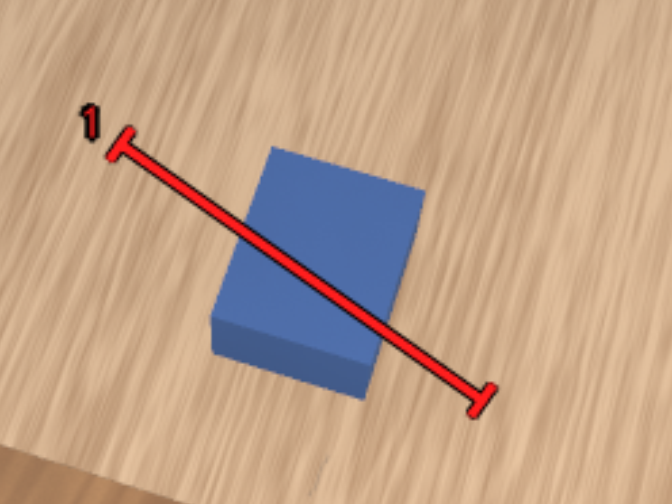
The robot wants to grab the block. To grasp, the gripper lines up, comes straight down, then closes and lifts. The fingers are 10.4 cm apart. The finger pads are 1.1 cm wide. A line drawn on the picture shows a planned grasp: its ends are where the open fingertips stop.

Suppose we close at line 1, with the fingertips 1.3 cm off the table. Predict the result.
It's held firmly, and lifts cleanly.
